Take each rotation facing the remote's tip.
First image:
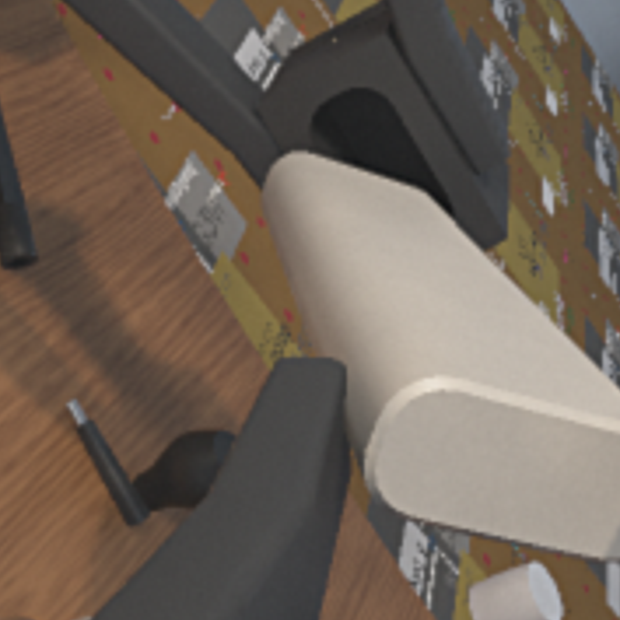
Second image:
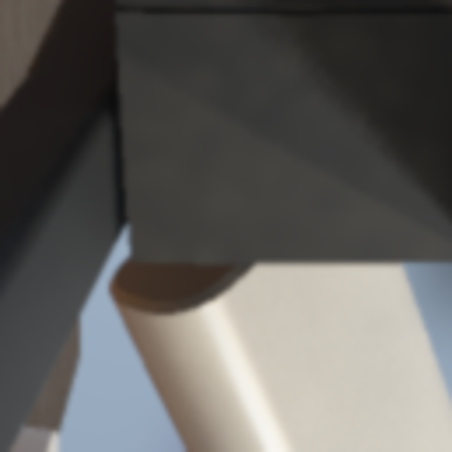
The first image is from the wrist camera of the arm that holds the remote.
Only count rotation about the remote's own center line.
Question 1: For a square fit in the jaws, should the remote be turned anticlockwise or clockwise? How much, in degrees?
Clockwise, 20°
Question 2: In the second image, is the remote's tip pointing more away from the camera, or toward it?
Toward
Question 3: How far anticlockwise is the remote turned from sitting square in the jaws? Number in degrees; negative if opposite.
20
